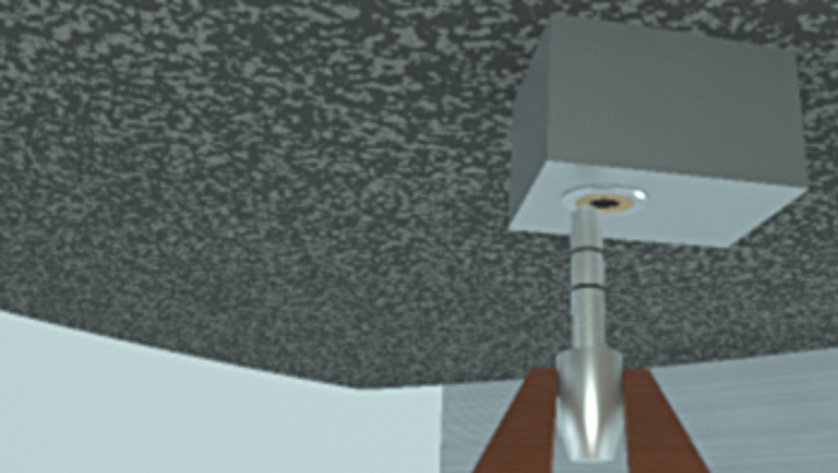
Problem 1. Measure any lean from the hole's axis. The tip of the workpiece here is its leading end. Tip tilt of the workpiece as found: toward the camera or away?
As found, the tip is tilted 3° away from the camera.
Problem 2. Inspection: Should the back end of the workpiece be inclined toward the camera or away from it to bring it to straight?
The back end should be inclined 3° away from the camera.
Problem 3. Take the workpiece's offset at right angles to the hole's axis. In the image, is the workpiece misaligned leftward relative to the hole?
Yes
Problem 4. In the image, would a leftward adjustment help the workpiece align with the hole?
No
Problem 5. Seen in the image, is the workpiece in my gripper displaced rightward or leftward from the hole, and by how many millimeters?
Leftward, 4 mm
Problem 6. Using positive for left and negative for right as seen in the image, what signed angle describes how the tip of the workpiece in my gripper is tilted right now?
2°
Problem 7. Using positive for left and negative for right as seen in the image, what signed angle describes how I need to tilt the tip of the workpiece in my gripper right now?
-2°
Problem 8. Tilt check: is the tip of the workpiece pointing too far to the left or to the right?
left
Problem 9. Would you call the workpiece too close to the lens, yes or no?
Yes
